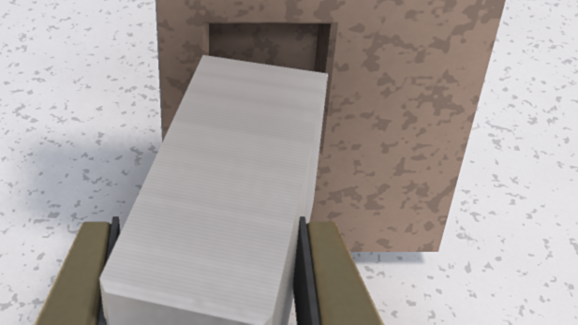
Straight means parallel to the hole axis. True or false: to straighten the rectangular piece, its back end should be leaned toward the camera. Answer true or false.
false

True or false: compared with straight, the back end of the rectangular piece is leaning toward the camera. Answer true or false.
true

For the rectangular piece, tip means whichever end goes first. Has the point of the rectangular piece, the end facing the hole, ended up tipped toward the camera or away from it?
Away from it

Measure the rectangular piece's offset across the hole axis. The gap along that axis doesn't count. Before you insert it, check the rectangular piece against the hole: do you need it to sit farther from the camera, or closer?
Closer

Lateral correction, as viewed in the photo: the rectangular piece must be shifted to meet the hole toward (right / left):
Right

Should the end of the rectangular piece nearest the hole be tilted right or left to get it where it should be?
left
